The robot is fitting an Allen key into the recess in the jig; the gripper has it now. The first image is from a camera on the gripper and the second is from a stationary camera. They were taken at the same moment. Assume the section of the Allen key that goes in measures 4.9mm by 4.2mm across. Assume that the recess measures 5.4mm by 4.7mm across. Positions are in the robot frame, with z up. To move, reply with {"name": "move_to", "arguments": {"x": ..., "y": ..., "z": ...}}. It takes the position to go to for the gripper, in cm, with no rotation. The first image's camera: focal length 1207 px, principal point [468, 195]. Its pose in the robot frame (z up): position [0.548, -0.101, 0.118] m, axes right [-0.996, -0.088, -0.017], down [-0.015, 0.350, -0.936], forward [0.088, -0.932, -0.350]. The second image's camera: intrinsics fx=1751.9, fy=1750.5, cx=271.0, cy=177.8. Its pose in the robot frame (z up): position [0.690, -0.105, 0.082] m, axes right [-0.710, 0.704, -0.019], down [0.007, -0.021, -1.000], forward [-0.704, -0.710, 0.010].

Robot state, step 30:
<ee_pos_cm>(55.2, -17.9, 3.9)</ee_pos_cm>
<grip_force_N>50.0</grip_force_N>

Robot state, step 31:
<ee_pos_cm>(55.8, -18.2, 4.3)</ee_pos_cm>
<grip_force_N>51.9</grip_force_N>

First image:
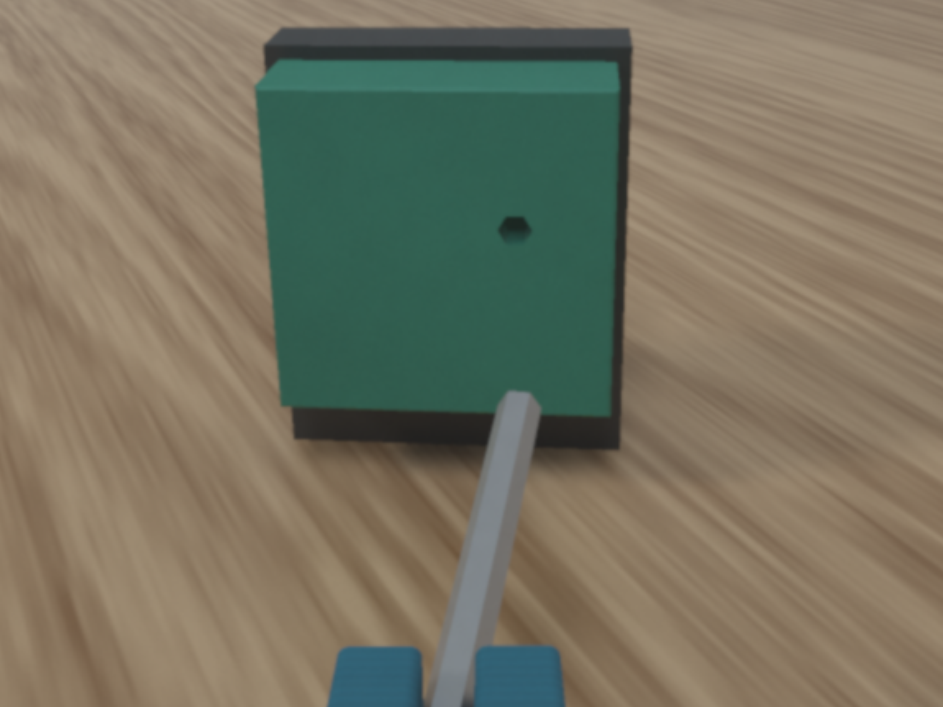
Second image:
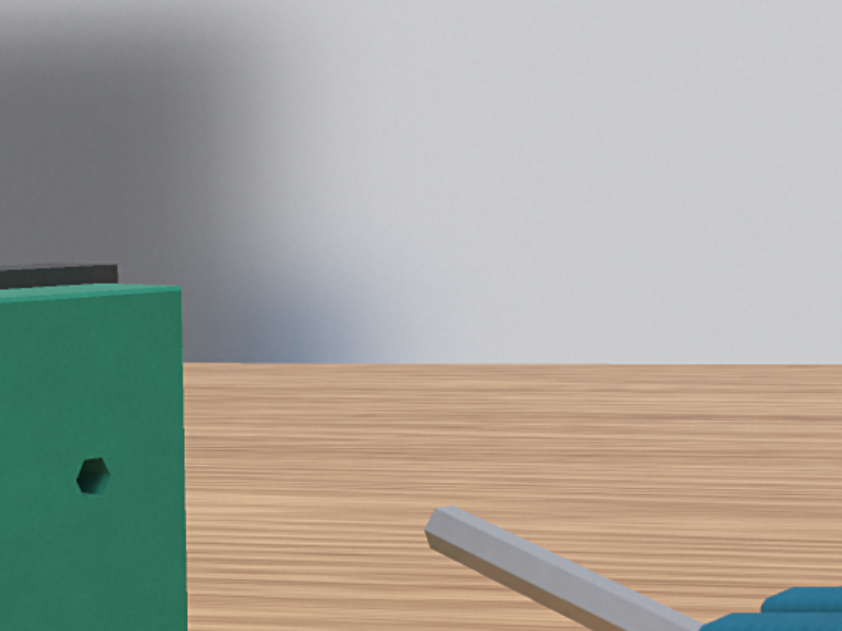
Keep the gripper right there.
{"name": "move_to", "arguments": {"x": 55.8, "y": -18.2, "z": 4.3}}
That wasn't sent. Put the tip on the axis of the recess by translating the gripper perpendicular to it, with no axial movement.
{"name": "move_to", "arguments": {"x": 56.1, "y": -18.2, "z": 4.3}}
